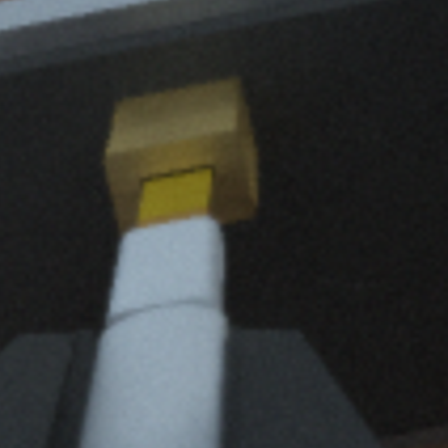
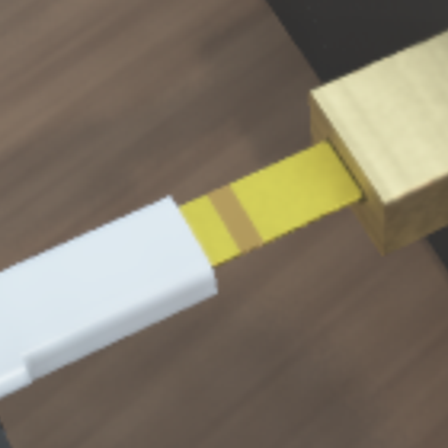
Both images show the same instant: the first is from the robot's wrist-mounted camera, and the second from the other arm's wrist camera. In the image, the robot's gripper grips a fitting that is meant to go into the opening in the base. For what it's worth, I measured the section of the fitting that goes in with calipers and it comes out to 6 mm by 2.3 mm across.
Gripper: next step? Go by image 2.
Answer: It's lined up and straight, so push it straight in.
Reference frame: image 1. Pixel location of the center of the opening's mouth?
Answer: (180, 186)
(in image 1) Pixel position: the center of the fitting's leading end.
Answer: (180, 187)
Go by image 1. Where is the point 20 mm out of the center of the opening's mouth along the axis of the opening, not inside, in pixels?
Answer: (169, 284)
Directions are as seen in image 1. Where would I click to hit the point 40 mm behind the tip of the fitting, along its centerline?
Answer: (153, 413)
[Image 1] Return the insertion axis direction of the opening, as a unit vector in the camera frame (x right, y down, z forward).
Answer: [-0.05, -0.19, 0.98]
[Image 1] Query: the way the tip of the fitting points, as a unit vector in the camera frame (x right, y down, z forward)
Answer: [-0.05, -0.19, 0.98]
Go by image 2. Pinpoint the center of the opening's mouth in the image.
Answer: (346, 174)
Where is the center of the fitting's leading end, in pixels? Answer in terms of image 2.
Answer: (344, 175)
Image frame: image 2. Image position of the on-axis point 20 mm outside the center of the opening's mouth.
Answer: (112, 282)
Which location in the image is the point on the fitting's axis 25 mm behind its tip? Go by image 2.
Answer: (47, 311)
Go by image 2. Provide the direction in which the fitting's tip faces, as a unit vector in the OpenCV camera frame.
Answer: [0.86, -0.41, 0.30]
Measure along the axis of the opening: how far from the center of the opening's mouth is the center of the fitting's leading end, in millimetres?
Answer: 0 mm
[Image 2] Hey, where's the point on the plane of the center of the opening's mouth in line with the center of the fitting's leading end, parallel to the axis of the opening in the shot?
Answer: (346, 174)
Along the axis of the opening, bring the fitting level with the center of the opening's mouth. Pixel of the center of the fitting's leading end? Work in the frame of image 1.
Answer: (180, 186)
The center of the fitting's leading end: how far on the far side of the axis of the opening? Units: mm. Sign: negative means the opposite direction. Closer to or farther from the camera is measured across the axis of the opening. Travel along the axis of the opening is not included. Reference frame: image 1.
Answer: 0
